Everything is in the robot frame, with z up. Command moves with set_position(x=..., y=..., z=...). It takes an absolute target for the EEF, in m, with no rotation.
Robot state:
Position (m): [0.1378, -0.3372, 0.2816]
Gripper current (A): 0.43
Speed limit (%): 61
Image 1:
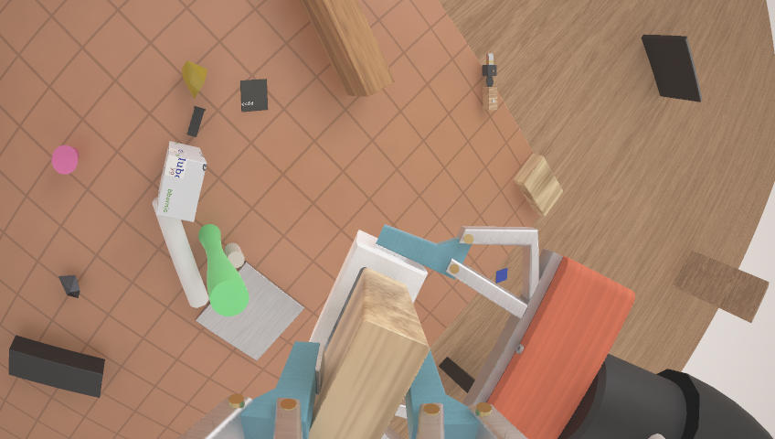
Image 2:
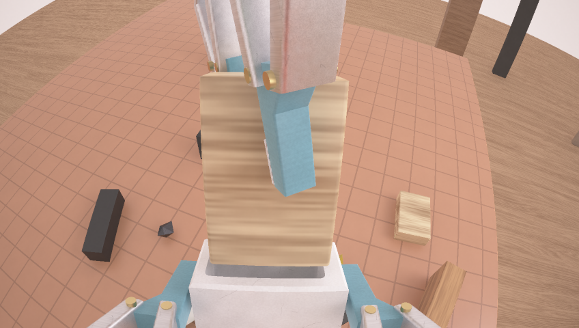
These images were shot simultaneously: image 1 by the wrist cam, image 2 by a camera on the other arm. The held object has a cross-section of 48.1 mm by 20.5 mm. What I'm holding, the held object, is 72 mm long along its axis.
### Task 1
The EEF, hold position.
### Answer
set_position(x=0.1378, y=-0.3372, z=0.2816)
